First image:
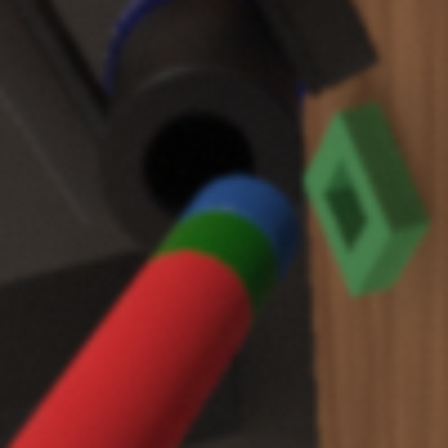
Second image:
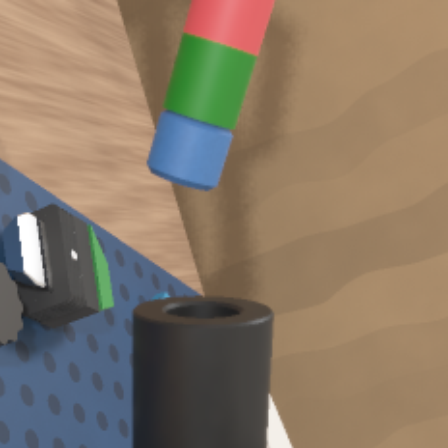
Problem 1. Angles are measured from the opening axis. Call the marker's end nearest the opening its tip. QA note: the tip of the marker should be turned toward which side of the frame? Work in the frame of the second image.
Right
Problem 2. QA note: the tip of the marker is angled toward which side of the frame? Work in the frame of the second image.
Left
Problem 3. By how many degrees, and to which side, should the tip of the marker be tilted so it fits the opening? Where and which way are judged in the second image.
16° to the right
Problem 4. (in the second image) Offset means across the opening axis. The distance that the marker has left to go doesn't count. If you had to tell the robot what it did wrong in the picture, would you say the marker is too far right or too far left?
I'd say it's too far left.
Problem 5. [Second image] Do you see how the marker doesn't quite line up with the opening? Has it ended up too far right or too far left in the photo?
It's ended up too far left.
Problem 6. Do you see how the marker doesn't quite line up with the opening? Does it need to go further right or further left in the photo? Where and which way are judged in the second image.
It needs to go further right.
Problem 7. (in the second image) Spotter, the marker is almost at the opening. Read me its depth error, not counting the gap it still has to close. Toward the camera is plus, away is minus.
-2.9 mm
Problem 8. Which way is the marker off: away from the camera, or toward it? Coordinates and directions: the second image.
away
